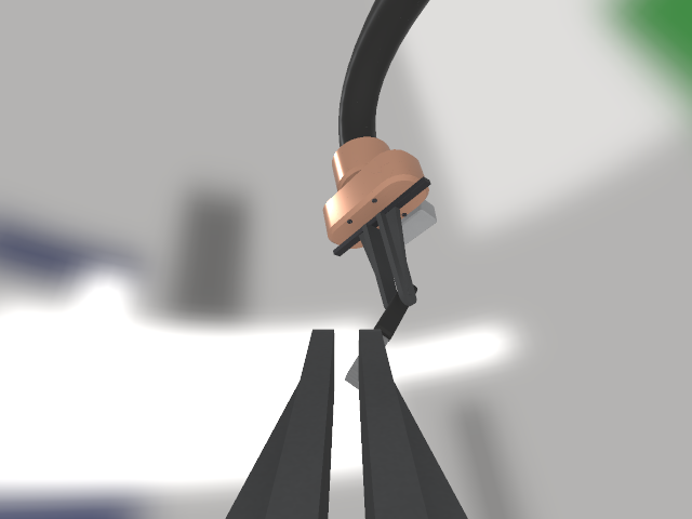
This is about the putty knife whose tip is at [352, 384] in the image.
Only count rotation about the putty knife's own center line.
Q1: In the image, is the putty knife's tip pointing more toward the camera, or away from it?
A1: Toward
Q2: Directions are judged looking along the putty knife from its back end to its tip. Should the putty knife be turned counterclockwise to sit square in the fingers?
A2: Yes
